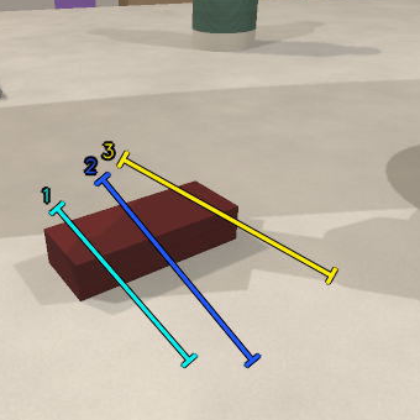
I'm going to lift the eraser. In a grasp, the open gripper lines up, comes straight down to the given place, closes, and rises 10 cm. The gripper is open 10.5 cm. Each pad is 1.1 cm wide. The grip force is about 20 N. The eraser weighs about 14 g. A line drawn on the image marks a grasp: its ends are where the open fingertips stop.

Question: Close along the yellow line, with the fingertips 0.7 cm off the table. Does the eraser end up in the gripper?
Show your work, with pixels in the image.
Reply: Open fingertips: [123, 159] and [331, 275]
Way in: clear.
The fingers overlap it by 0.6 cm from their tips.
Width at the pads: 2.3 cm
Once gripped, the pads press on it head-on.
Weight: about 14 g
Center of mass: [144, 234], 2.7 cm horizontally from the middle of where it's gripped
The pads can hold that.
Answer: Yes.
